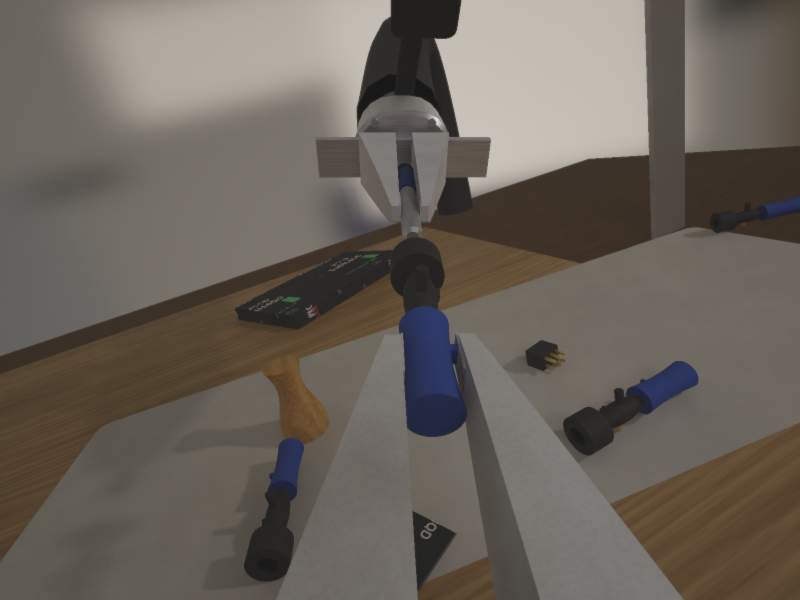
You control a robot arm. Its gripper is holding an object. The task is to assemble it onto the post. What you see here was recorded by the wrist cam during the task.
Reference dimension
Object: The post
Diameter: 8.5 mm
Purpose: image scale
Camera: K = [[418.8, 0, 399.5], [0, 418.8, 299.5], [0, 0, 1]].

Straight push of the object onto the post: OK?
Yes. It's lined up and straight, so push it straight on.
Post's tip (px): [412, 237]
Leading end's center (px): [415, 260]
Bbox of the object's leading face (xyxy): [390, 237, 440, 281]
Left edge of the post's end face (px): [406, 238]
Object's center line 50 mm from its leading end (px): [426, 349]
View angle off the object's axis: 29 degrees
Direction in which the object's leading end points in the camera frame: [-0.03, -0.57, 0.82]
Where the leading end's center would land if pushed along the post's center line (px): [412, 237]
